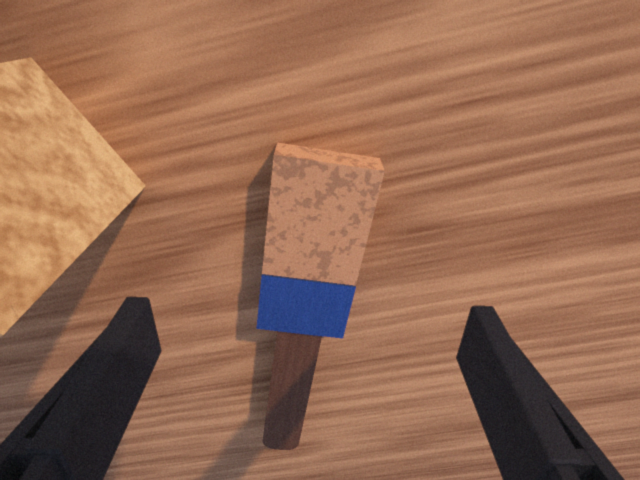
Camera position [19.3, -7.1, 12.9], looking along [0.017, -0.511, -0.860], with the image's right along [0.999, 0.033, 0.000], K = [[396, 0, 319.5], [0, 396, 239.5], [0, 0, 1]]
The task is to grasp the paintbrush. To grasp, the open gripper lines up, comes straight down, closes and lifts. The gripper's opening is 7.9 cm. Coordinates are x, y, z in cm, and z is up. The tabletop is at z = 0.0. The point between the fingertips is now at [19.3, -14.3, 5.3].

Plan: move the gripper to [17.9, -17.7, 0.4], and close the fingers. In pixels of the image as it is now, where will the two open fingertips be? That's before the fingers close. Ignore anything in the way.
[179, 303] and [374, 308]

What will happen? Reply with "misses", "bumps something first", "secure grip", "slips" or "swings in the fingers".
secure grip

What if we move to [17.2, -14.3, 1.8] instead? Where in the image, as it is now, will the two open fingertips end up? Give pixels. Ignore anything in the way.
[130, 250] and [367, 256]
